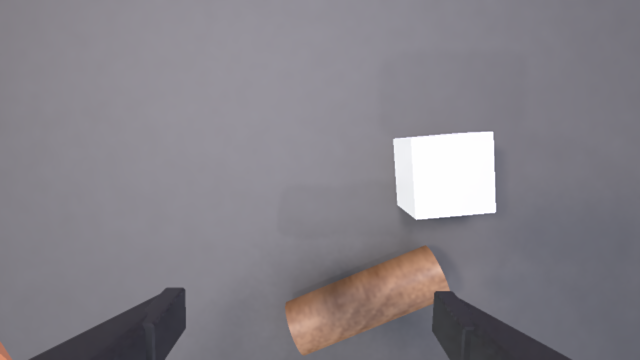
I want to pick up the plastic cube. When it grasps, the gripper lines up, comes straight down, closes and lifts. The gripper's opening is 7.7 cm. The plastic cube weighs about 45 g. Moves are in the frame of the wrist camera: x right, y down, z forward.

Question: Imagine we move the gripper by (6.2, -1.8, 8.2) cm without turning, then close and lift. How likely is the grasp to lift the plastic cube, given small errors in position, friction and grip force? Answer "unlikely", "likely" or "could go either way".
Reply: unlikely

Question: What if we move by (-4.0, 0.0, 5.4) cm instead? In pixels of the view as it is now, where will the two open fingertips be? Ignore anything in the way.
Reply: (142, 266) and (309, 269)

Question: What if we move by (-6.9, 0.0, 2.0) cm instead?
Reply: (17, 289) and (229, 292)
